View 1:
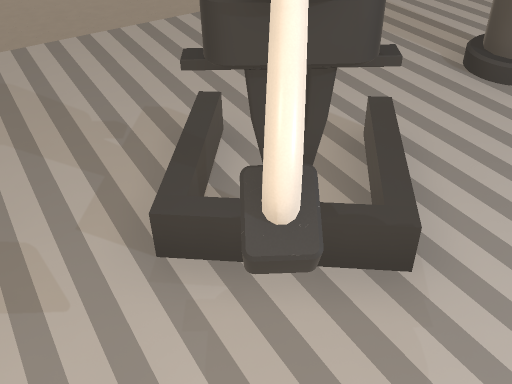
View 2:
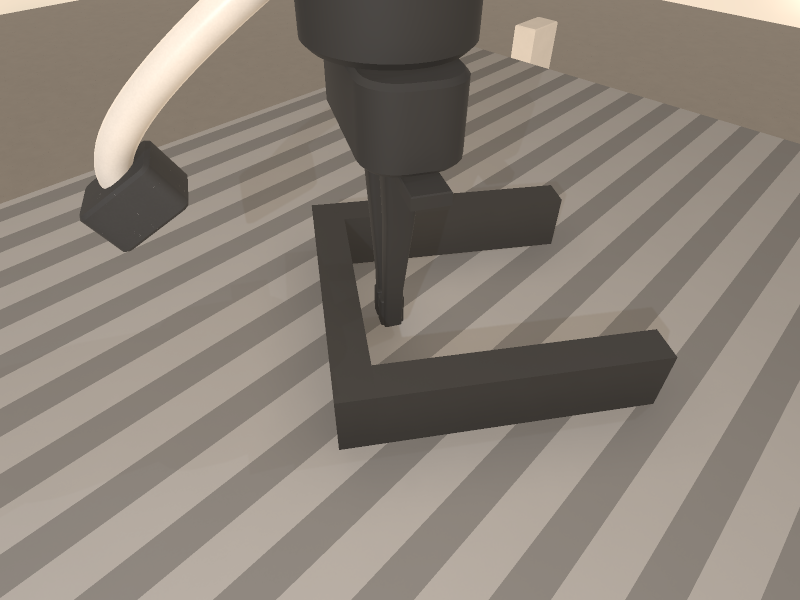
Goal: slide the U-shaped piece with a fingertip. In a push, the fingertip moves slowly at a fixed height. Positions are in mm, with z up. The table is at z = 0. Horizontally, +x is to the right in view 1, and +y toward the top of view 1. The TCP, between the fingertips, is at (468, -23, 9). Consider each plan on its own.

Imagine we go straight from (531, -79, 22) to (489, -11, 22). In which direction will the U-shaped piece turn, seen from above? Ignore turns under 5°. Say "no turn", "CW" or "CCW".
CCW

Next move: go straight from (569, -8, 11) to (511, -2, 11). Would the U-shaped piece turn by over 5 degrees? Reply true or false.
false

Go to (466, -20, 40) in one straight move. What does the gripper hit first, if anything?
Nothing

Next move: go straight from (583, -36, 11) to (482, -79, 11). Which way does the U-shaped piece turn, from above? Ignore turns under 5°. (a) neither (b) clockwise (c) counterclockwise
b

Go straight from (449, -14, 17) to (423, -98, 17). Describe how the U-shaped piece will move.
It slides, and turns counterclockwise by about 5° (seen from above).

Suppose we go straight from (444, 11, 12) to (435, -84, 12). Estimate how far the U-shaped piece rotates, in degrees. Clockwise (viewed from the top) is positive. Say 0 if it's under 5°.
-12

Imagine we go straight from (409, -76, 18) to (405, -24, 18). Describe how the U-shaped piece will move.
It slides, and turns clockwise by about 15° (seen from above).

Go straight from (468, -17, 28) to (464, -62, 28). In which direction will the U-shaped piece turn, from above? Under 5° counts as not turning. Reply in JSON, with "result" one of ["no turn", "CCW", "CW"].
{"result": "no turn"}

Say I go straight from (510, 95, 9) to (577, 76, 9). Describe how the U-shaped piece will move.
It slides, and turns clockwise by about 20° (seen from above).

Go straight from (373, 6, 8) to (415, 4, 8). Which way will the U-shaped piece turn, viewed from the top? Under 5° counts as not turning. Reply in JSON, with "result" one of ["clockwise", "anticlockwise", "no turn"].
{"result": "no turn"}
